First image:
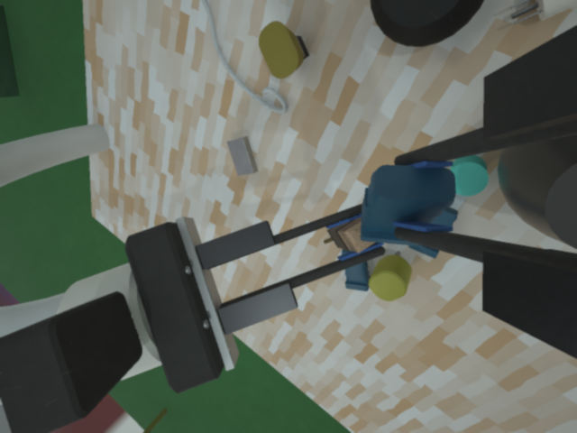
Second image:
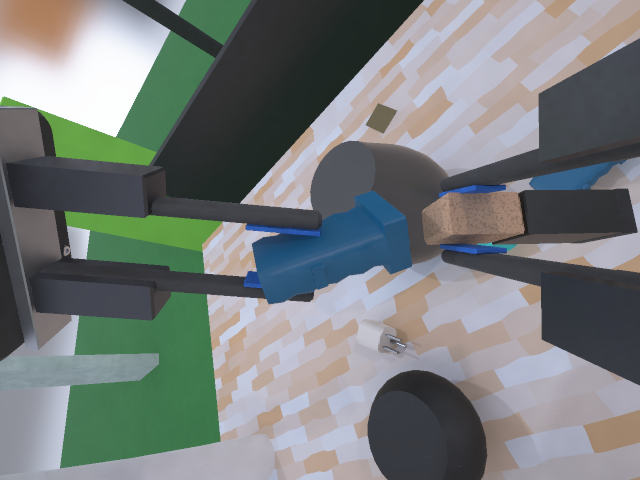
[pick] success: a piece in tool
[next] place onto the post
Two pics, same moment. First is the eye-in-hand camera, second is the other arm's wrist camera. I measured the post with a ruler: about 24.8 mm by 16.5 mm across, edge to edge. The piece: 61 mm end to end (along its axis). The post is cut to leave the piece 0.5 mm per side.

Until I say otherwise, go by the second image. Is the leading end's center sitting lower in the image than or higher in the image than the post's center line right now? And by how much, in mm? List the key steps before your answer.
Leading end at [391, 226], post at [432, 220]
Gap along the axis ≈ 14.3 mm
Pushed straight on, it lands at [422, 226]
Its miss has a component of 5.2 px down in the image
Scale that way ≈ 2.31 px/mm
Offset = 5.2 / 2.31 = 2.3 mm
Answer: 2.3 mm lower
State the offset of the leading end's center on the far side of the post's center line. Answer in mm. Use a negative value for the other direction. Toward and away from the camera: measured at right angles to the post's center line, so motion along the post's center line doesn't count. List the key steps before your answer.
The second image: leading end at [391, 226], post at [432, 220]
The first image: leading end at [389, 223], post at [368, 232]
Let g be the gap along the axis, d the offset away from the second image's camera, and s the offset downward in the second image
s ≈ 2.2 mm
In the second image it looks 17.2 mm out along the axis: 0.92 g + 0.39 d = 17.2
In the first image it looks 12.2 mm out along the axis: 0.27 g + 0.89 d - 0.37 s = 12.2
Solving: g = 14.3 mm, d = 10.3 mm
Answer: 10.3
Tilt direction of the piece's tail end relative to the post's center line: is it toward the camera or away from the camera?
toward
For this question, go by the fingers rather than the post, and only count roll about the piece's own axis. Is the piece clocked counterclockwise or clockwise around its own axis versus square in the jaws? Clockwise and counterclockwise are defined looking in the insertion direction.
clockwise
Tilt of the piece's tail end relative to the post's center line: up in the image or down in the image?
down
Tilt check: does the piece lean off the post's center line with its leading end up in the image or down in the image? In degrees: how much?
17° up
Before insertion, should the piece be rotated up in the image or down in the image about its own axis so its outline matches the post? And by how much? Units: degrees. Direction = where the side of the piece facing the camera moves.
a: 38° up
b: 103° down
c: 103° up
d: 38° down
a
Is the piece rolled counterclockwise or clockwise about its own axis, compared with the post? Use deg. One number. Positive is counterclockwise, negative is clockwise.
-38
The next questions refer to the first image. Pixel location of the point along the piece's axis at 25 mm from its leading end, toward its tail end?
[397, 210]
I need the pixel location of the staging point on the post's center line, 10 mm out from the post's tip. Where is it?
[372, 232]
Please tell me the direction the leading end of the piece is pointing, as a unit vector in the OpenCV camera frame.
[0.14, 0.33, 0.93]
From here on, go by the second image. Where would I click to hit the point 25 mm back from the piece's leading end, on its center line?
[339, 244]
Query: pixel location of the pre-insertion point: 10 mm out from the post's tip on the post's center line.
[408, 221]
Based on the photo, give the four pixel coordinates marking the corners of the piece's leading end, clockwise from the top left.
[372, 189], [407, 216], [412, 268], [379, 234]
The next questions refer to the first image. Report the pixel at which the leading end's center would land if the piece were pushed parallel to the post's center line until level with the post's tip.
[381, 223]
